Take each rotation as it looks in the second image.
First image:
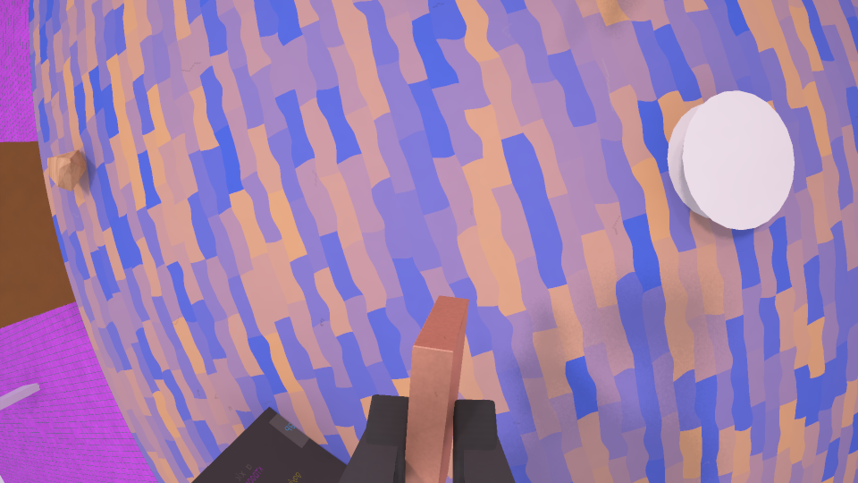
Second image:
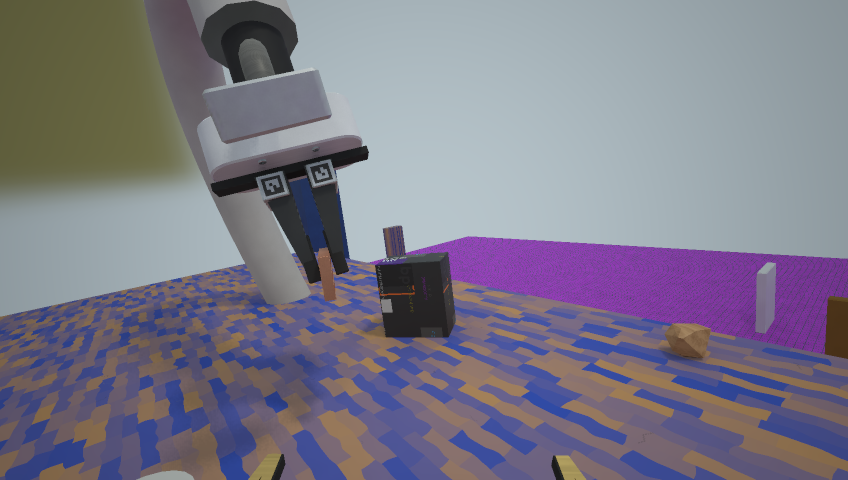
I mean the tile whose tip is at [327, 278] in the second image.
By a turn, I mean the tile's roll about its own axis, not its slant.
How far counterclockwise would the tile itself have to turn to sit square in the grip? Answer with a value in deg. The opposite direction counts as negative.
8
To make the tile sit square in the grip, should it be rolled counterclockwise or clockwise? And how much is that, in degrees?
8° counterclockwise
